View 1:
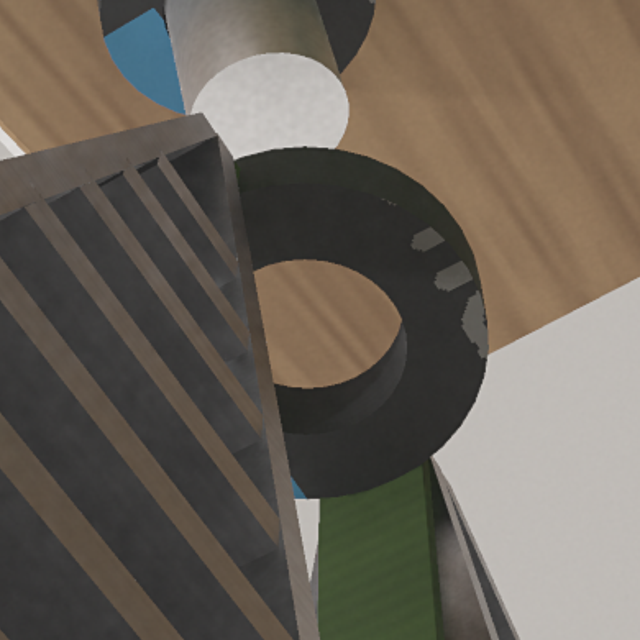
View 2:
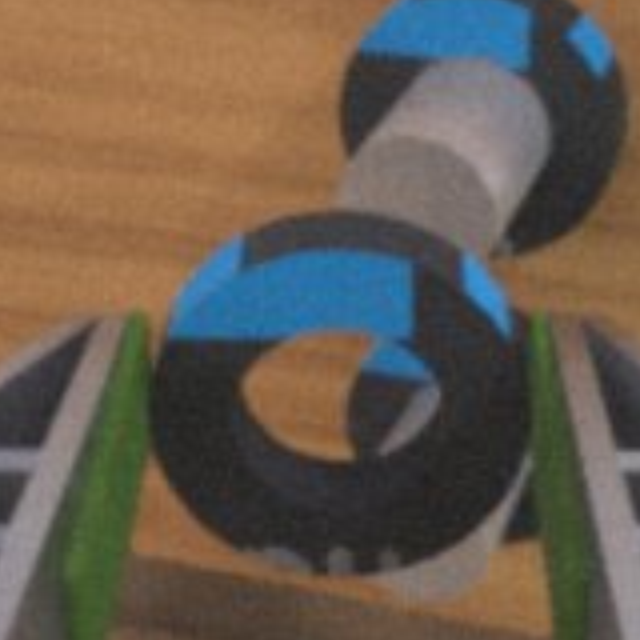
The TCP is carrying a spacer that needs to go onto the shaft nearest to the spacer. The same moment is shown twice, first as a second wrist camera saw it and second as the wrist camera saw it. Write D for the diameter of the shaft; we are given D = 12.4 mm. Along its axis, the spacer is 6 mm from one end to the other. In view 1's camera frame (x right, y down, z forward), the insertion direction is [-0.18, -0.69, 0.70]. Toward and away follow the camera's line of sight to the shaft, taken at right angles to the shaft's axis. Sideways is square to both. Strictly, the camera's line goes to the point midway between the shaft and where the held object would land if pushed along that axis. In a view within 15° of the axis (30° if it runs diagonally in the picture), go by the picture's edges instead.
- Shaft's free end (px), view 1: [269, 120]
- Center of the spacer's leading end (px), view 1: [306, 305]
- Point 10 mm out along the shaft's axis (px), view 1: [291, 203]
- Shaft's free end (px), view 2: [416, 213]
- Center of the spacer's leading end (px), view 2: [342, 374]
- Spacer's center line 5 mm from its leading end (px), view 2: [340, 416]
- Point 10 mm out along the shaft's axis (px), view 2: [372, 276]
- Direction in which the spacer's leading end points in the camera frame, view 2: [0.00, -0.50, 0.87]
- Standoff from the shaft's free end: 23 mm
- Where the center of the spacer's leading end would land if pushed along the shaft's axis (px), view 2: [445, 217]
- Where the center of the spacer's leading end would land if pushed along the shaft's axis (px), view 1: [254, 101]
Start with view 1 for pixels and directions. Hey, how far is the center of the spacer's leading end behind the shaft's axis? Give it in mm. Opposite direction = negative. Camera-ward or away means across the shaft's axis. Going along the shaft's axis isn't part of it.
-2
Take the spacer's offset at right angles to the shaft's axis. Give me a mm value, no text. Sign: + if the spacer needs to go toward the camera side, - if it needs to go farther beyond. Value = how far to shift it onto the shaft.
-2
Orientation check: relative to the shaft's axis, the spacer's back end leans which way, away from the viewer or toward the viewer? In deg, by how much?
Toward, 17°
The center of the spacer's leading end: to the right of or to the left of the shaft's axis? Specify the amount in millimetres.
Left, 1 mm
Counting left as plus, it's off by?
1 mm
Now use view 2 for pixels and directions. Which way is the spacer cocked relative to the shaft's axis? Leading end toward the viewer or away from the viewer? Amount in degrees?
Away, 11°
